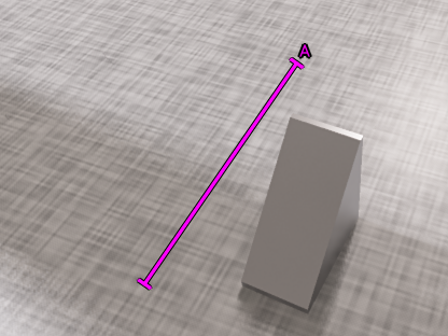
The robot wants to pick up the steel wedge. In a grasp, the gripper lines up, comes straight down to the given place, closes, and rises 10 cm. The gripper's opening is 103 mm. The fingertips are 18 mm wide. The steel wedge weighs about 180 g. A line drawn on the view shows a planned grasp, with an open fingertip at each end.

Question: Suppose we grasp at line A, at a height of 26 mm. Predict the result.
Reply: The fingers miss it, and close on air.
